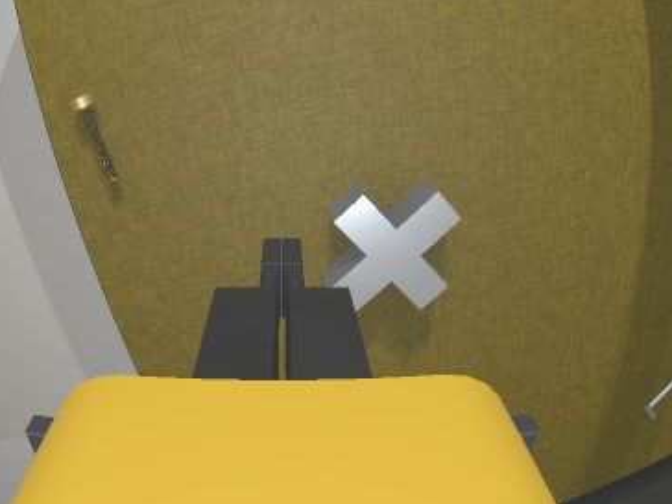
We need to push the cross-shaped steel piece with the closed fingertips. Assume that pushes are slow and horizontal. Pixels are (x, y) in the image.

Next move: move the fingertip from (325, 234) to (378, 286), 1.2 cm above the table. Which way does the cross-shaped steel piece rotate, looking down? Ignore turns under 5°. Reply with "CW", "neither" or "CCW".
CCW
